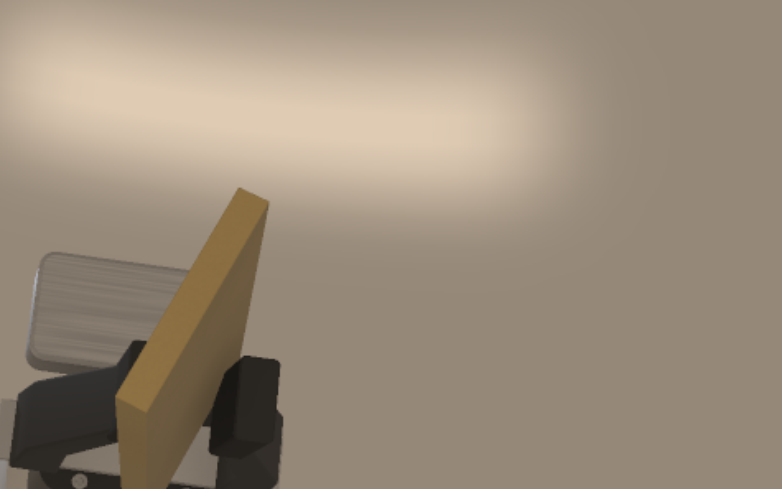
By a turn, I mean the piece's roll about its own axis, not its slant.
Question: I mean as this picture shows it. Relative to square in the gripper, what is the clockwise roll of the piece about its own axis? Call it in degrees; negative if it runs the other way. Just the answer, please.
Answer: +24

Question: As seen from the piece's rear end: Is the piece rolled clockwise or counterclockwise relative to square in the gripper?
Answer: counterclockwise

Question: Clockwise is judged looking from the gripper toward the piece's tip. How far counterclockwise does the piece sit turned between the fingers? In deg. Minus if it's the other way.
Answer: +24

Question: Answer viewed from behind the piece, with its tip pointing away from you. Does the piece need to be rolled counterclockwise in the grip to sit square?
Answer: no
